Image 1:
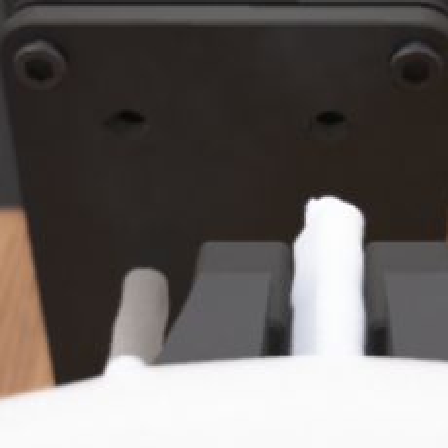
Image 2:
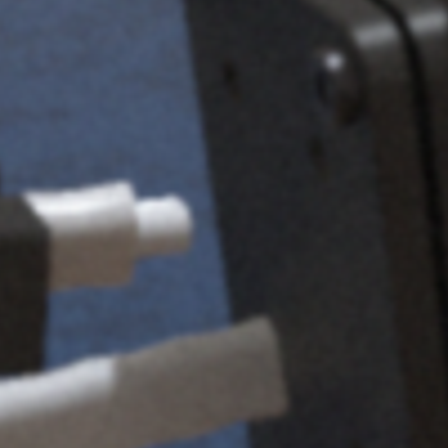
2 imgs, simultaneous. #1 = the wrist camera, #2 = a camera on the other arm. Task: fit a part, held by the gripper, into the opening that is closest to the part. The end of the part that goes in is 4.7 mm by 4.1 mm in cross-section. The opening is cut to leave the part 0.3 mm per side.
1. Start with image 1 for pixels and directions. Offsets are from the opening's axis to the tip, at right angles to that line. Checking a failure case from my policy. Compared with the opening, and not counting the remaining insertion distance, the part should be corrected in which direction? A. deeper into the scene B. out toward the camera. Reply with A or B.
B
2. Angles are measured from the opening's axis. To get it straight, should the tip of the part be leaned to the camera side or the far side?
Lean it 6.9° to the camera side.
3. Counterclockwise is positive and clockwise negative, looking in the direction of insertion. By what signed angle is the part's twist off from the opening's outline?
-30.7°
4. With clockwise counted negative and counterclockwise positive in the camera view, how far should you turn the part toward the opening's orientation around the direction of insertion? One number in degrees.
+30.7°
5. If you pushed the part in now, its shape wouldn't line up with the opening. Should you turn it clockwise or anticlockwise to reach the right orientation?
Turn it anticlockwise.
